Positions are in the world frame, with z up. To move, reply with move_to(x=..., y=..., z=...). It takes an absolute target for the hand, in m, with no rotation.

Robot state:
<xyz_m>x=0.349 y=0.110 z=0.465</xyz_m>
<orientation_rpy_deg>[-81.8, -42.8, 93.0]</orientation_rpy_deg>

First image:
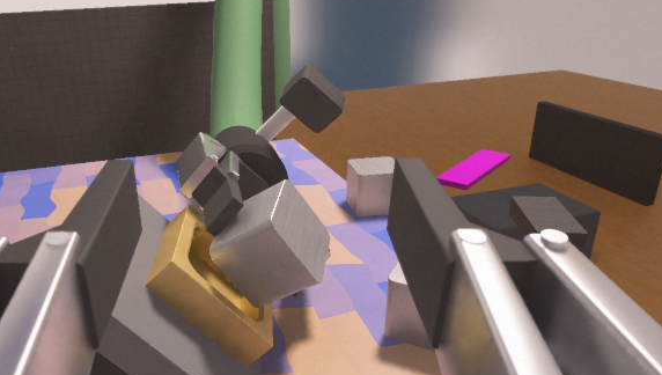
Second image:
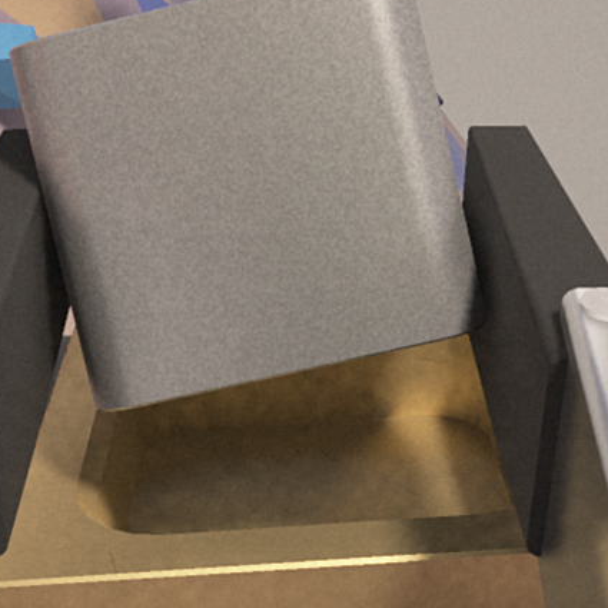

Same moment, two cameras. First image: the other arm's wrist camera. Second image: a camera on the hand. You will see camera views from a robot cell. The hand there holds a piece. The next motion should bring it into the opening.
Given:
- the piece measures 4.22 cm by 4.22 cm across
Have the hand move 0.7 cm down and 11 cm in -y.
move_to(x=0.349, y=0.000, z=0.458)
